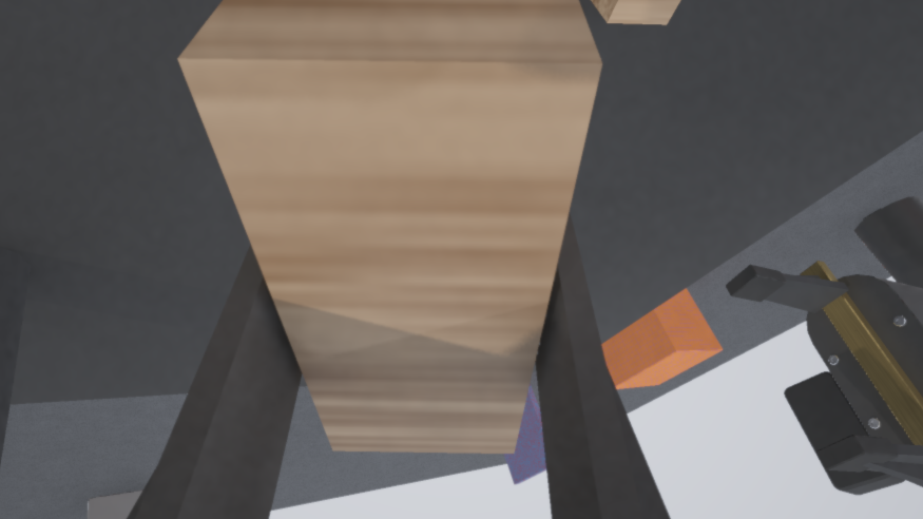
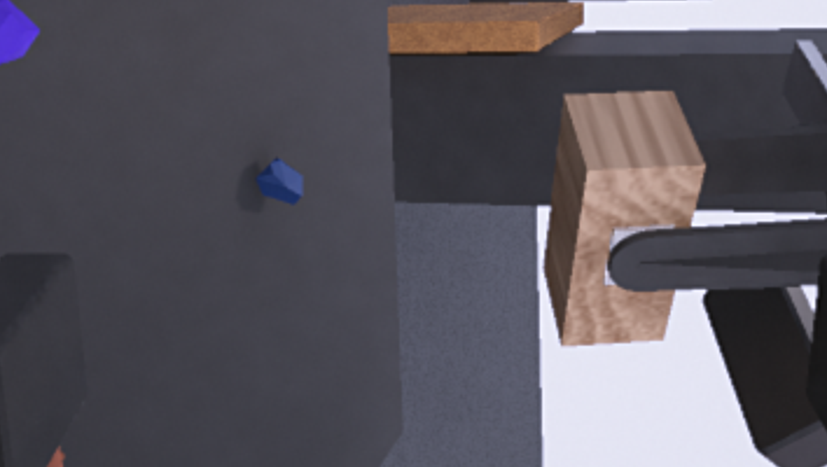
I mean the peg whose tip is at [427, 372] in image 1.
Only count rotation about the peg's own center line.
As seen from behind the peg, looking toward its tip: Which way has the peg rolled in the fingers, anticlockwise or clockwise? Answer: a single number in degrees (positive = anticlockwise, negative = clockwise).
0
